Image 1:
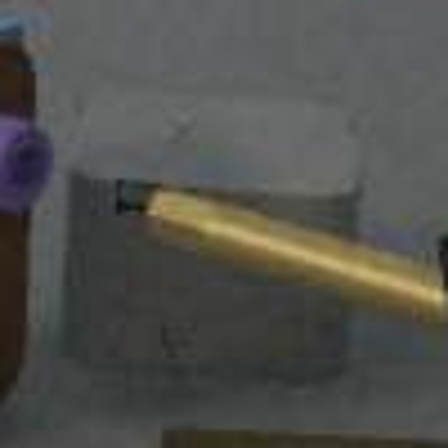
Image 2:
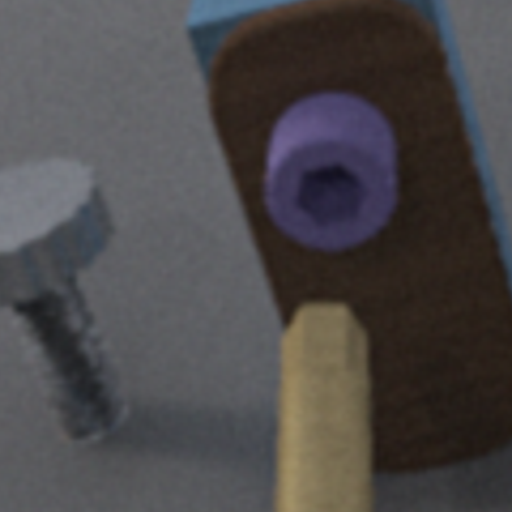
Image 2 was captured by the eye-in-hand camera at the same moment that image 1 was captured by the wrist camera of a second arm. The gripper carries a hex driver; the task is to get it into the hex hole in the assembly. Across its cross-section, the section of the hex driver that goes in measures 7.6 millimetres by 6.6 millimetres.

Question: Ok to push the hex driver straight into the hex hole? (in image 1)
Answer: Not yet. Roll the hex driver 15 deg counterclockwise, as seen from its rear end. Then push it straight in.
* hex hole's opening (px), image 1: (25, 169)
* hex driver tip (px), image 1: (158, 212)
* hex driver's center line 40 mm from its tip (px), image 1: (404, 289)
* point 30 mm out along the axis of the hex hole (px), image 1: (186, 222)
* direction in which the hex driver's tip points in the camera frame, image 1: [-0.78, -0.18, 0.60]
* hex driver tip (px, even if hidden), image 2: (324, 333)
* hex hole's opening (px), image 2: (330, 195)
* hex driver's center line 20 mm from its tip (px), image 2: (324, 479)
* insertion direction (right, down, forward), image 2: [-0.03, -0.37, 0.93]
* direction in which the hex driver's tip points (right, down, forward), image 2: [-0.06, -0.37, 0.93]
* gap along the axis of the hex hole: 24.9 mm
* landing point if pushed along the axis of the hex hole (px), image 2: (330, 194)
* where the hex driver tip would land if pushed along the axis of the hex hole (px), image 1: (25, 168)
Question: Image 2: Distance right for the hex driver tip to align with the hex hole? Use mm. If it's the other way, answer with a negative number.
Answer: 0.0
